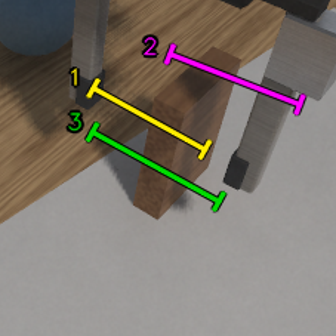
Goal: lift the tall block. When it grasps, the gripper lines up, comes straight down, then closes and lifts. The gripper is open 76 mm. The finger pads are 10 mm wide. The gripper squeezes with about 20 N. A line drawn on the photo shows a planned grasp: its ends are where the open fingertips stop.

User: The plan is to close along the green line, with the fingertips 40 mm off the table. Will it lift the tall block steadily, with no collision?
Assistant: Yes
